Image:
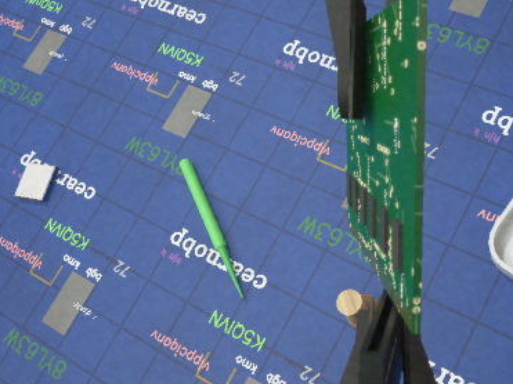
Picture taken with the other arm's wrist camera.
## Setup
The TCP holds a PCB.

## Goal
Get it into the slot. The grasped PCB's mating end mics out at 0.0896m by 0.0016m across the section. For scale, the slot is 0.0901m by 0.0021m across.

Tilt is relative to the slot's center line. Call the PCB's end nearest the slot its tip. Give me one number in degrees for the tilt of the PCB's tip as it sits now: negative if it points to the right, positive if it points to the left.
-2°

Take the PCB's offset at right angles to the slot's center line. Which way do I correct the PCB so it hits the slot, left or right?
right

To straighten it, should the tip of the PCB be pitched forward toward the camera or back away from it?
The tip should be pitched forward toward the camera.

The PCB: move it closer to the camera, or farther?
Closer

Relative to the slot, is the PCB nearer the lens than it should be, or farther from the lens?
Farther

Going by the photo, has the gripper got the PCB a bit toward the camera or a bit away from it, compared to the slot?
A bit away from the camera, 7.1 mm.
